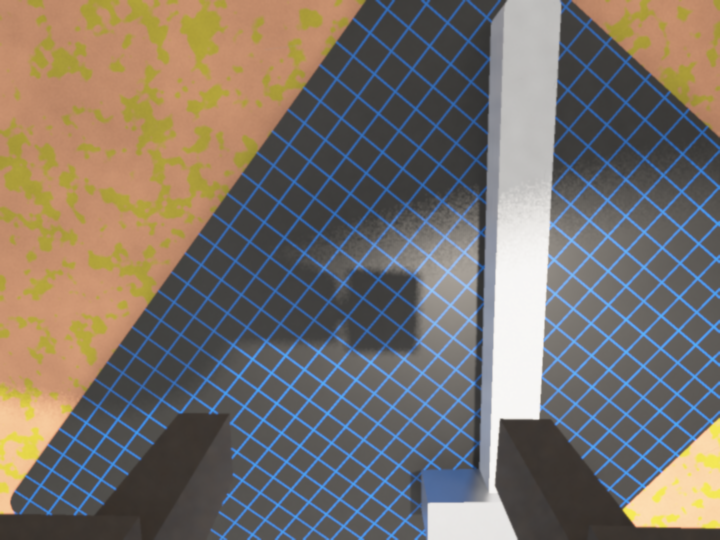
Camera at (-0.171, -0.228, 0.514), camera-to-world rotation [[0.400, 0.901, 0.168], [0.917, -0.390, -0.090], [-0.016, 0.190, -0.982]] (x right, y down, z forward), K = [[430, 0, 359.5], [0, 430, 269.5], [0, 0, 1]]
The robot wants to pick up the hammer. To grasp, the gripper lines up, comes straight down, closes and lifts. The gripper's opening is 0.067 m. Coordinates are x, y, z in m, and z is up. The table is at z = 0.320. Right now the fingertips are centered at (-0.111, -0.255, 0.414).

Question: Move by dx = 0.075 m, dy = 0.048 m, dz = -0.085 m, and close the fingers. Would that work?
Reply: Yes
